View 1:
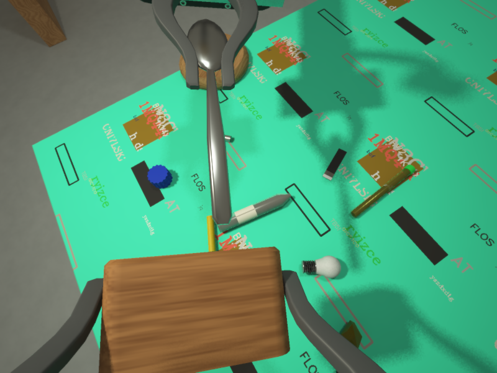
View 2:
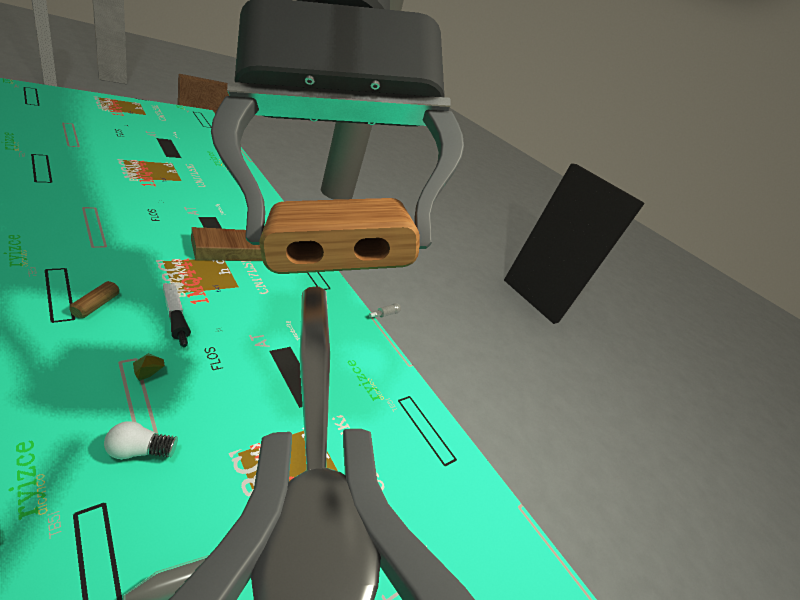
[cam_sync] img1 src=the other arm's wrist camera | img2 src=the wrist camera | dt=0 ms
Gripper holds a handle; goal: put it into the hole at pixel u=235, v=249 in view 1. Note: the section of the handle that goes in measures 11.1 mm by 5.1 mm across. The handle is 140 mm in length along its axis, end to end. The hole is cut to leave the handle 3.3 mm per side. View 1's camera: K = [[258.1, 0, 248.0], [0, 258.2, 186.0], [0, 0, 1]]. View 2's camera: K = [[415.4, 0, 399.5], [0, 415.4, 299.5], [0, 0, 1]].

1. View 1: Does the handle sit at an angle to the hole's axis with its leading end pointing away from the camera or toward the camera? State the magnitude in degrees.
toward, 1 deg

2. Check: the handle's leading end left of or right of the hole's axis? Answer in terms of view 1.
left

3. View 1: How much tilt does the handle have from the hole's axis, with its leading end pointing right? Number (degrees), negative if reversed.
1

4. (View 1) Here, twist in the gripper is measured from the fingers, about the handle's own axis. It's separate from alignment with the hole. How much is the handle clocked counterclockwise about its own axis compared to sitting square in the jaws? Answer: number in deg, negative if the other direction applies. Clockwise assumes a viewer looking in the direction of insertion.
5

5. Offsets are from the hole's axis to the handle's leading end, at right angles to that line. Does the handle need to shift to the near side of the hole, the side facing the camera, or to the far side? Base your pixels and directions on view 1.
near
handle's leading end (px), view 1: (223, 224)
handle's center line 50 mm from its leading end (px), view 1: (216, 140)
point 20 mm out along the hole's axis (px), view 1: (232, 209)
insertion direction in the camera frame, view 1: [0.08, 0.97, -0.24]
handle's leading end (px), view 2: (314, 289)
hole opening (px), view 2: (305, 252)
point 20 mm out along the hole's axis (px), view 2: (303, 270)
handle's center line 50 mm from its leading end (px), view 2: (315, 356)
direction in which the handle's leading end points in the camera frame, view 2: [-0.18, -0.51, 0.84]
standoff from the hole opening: 13.9 mm
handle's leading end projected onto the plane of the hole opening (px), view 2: (314, 276)
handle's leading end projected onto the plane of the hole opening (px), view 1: (224, 250)

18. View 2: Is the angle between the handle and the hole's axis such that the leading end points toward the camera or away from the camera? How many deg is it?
toward, 1 deg

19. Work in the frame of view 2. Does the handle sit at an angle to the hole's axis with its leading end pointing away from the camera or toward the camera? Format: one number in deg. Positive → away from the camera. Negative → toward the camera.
-1
